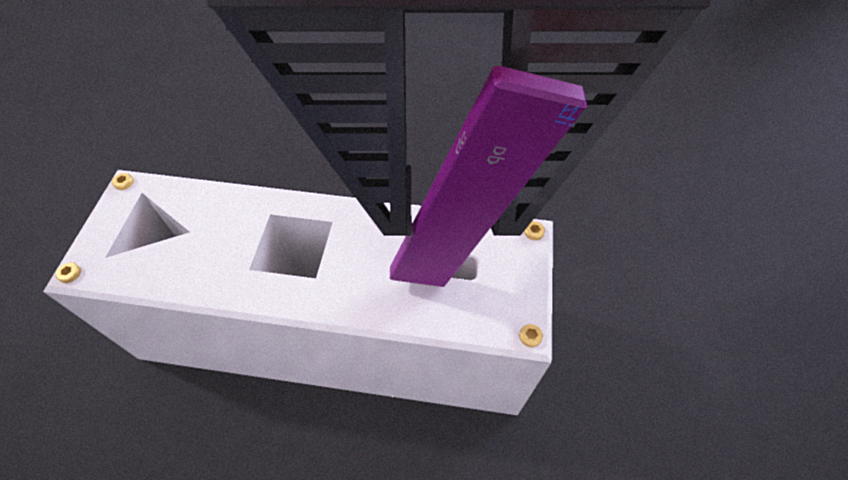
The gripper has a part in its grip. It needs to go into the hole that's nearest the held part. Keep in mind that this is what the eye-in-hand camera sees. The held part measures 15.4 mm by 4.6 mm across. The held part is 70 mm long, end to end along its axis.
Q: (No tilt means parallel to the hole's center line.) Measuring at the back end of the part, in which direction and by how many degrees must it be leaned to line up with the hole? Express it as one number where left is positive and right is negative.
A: +16°
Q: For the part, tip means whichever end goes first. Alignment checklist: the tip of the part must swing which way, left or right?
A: right
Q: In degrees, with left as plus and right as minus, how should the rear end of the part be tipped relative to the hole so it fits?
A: +16°
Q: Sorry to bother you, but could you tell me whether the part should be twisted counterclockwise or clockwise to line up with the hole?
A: Clockwise
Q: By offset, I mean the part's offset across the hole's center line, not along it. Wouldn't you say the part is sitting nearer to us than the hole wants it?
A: Yes
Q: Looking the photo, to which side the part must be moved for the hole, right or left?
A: Right
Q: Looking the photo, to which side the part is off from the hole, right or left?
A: Left
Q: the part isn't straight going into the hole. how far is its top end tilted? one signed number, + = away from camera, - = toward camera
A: -2°
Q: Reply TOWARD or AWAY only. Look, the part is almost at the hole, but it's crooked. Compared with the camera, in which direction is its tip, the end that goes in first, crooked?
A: AWAY
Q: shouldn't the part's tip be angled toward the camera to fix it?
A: yes
